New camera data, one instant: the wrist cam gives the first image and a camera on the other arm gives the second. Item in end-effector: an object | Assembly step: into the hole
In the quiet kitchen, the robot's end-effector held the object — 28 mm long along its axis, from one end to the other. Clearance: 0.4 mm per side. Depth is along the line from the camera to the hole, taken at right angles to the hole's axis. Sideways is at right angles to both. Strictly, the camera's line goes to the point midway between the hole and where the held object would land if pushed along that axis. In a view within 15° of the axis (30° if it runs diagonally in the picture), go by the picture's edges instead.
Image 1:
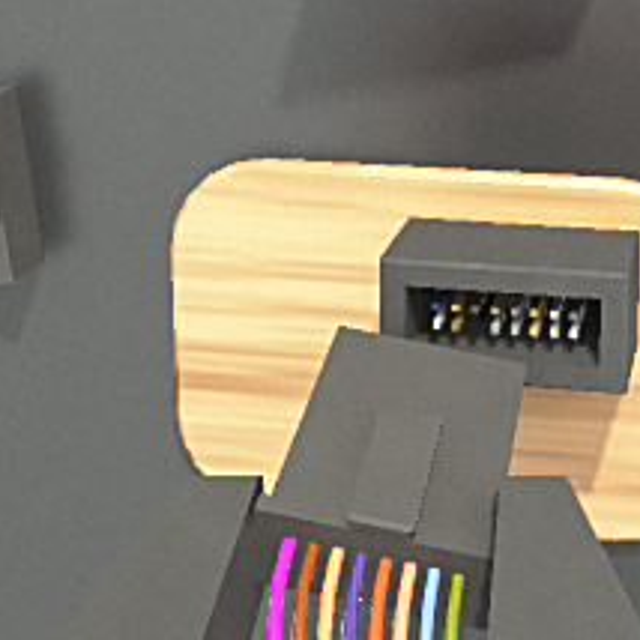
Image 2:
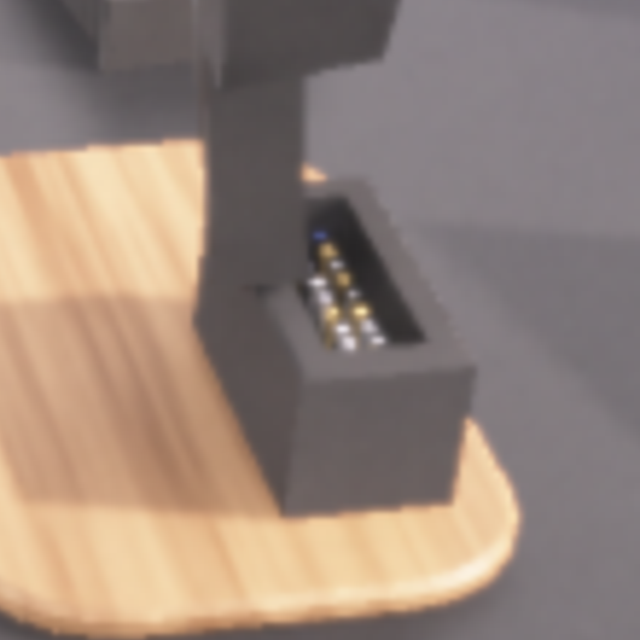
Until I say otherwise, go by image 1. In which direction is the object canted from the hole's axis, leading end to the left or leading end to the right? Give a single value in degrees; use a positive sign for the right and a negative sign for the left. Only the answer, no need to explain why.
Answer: -7

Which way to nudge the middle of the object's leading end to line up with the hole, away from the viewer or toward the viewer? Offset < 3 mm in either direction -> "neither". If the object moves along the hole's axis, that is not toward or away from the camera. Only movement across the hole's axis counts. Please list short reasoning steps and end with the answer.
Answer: Image 1: leading end at (428, 371), hole at (501, 327)
Image 2: leading end at (250, 205), hole at (337, 270)
Let g be the gap along the axis, d the offset away from image 1's camera, and s the offset to the right in image 1
s ≈ -4.6 mm
In image 1 it looks 6.9 mm out along the axis: 0.44 g + 0.9 d + 0.03 s = 6.9
In image 2 it looks 3.9 mm out along the axis: 0.85 g + 0.04 d - 0.53 s = 3.9
Solving: g = 1.4 mm, d = 7.1 mm
So: Toward

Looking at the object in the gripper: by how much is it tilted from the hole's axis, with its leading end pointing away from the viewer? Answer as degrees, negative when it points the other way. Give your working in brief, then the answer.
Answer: Leading end at (428, 371)
20 mm back along its center line: (390, 503)
If it were straight, that would be at (373, 473)
The difference has a component of 19.9 px away from the viewer
At about 10.46 px/mm, that's 19.9 / 10.46 = 1.9 mm
Its back end leans asin(1.9 / 20) = 5° that way, so its leading end points toward the viewer
So: -5

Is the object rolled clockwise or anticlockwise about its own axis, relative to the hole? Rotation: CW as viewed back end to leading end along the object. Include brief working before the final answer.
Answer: Across its leading end, its midline runs from (334, 351) to (521, 390)
Matched to the hole, that would run from (333, 367) to (523, 374)
So it's rolled about 11° clockwise
So: Clockwise

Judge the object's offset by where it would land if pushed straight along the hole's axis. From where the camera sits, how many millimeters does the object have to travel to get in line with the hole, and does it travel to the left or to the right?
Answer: 4.6 mm, to the right

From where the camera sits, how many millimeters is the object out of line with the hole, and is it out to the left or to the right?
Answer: 4.6 mm, to the left

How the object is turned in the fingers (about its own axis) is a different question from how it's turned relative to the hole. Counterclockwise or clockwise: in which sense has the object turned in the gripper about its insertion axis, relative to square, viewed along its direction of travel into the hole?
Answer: Clockwise
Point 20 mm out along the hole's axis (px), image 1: (457, 422)
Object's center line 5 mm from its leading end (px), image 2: (249, 149)
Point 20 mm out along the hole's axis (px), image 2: (371, 18)
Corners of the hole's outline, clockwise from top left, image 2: (250, 202), (345, 194), (429, 343), (328, 352)
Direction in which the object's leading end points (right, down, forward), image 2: [0.11, 0.70, 0.70]
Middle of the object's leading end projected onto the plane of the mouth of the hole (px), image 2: (249, 222)
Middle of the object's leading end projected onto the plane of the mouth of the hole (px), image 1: (431, 364)
